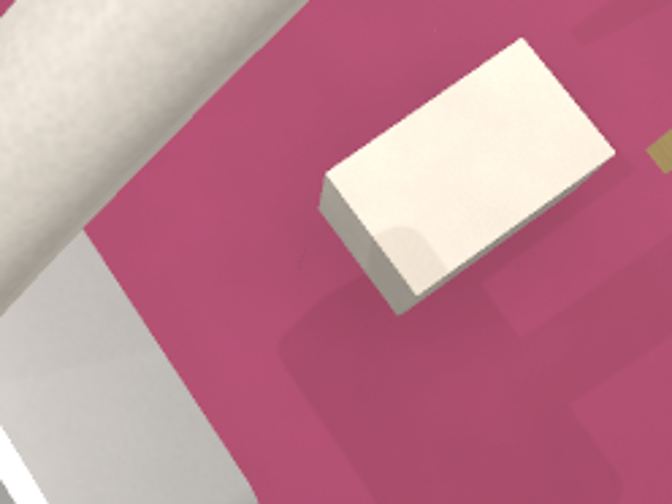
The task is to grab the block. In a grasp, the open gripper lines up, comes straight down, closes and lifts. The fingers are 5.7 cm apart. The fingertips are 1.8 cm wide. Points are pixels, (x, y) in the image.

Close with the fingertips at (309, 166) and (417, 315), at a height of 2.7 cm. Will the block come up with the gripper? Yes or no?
Yes
